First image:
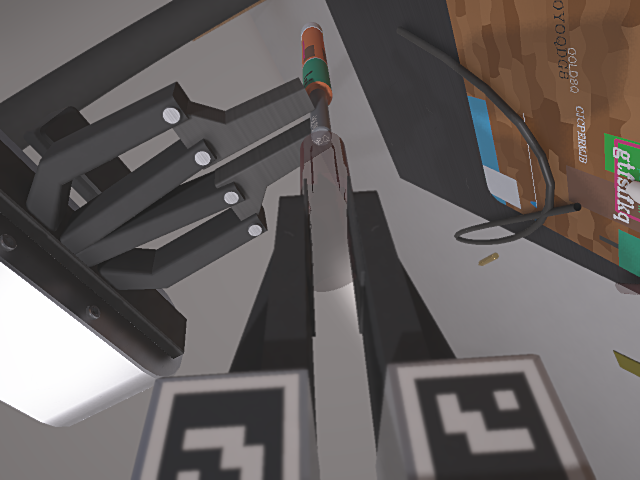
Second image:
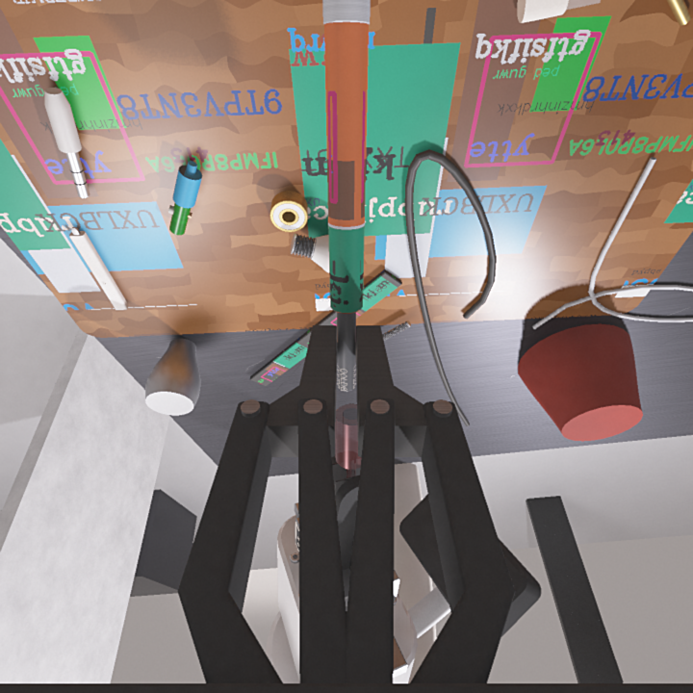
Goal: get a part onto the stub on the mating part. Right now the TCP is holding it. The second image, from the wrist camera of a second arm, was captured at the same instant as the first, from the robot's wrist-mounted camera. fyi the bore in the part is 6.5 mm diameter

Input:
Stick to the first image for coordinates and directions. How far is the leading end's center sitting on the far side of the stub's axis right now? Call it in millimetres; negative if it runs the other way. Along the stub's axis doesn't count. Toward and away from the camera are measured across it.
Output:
-1.9

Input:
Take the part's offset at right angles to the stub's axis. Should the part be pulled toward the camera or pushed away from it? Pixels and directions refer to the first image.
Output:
pushed

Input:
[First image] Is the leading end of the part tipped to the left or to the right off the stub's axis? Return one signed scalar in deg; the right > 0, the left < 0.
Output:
0.0
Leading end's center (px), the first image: (322, 151)
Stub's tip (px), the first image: (321, 136)
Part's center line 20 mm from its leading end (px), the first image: (326, 193)
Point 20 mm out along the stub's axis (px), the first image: (325, 172)
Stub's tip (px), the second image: (346, 386)
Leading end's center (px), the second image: (351, 413)
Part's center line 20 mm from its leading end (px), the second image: (351, 455)
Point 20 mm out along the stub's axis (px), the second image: (346, 431)
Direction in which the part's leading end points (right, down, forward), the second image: [0.00, -0.86, -0.51]
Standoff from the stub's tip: 12.2 mm
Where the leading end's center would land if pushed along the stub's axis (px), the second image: (352, 385)
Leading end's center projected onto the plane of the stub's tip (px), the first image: (320, 130)

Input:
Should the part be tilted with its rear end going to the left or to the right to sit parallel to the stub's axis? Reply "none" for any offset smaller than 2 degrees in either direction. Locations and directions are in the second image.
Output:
none
